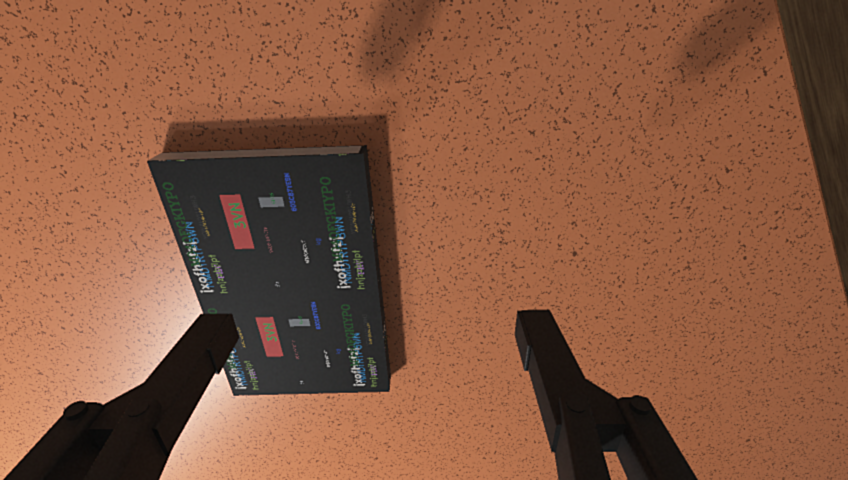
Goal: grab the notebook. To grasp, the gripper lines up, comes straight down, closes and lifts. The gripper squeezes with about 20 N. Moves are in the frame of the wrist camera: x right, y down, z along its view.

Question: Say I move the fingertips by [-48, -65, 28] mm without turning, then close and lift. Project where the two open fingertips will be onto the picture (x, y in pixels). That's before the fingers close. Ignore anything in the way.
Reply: [144, 145] and [376, 142]

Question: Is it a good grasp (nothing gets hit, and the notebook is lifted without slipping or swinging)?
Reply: No

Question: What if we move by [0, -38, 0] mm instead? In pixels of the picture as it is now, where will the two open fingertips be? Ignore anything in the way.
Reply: [236, 210] and [515, 206]

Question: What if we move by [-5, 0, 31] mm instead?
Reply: [256, 310] and [485, 307]

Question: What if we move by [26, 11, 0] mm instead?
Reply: [315, 360] and [595, 357]

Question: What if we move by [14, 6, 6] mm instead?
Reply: [283, 338] and [551, 335]

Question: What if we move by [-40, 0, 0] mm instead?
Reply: [114, 325] and [393, 322]

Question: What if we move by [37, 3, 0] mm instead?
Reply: [349, 333] and [629, 330]

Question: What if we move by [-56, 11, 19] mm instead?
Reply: [109, 346] and [354, 343]

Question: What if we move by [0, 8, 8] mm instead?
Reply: [246, 345] and [510, 342]
